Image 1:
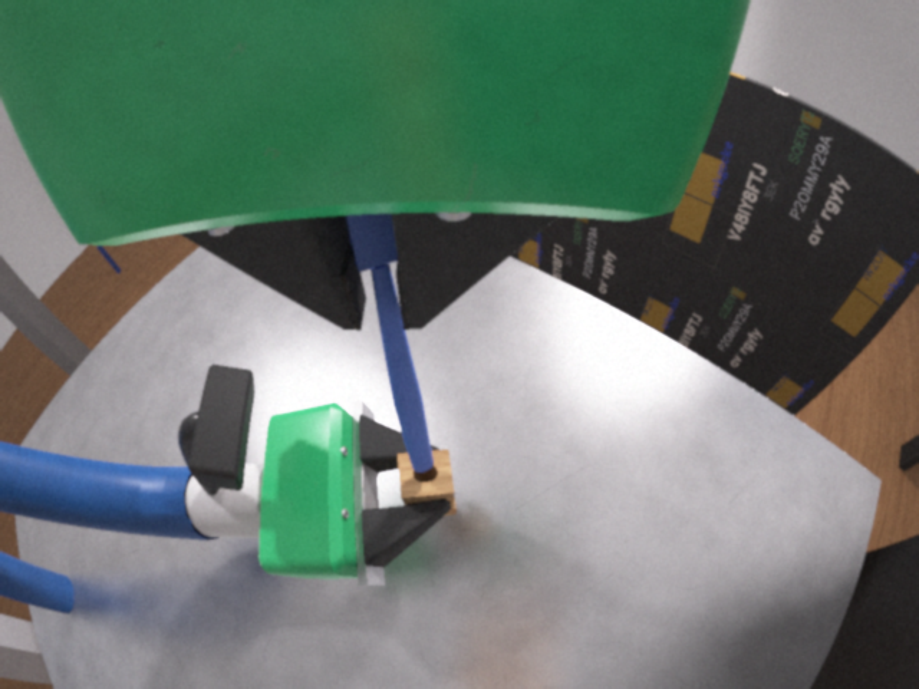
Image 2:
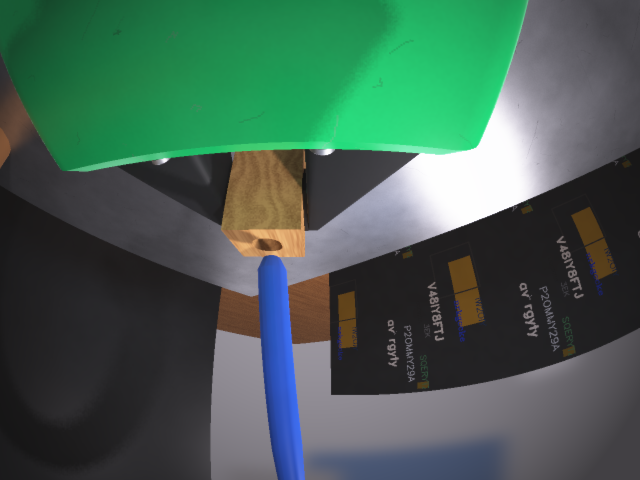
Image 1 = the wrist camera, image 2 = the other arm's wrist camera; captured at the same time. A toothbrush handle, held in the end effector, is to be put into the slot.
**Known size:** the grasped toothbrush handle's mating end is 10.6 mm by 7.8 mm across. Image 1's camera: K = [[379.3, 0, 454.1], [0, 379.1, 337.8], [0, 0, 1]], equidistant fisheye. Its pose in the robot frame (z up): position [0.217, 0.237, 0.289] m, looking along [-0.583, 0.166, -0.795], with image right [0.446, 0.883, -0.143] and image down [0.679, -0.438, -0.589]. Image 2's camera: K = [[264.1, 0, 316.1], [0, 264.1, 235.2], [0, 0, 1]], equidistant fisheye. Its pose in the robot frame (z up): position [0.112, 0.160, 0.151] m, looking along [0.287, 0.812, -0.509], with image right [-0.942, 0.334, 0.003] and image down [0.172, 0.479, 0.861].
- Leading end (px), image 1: [423, 467]
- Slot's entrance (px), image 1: [425, 473]
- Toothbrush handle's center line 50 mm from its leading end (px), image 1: [410, 414]
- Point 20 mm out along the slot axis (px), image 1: [422, 460]
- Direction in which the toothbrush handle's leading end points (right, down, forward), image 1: [0.03, 0.68, 0.73]
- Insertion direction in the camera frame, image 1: [-0.01, 0.61, 0.79]
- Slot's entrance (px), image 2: [267, 245]
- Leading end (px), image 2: [271, 258]
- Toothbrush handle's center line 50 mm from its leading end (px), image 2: [283, 419]
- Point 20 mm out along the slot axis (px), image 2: [264, 306]
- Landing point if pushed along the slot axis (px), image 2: [272, 244]
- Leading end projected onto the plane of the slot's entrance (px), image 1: [424, 469]
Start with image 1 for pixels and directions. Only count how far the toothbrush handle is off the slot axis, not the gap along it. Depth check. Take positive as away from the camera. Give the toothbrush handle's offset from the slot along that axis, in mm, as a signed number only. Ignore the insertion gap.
+1.8
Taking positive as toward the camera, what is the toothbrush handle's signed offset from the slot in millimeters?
-1.8 mm
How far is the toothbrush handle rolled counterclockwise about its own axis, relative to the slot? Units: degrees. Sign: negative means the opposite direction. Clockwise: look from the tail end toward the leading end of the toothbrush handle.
17.7
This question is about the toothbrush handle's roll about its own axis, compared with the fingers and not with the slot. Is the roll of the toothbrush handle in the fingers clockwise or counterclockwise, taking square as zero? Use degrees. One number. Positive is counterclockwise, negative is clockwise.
23.7
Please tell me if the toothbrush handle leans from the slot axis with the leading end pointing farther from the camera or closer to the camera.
Closer
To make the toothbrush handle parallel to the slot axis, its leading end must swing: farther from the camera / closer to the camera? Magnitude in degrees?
Farther, 5.5°
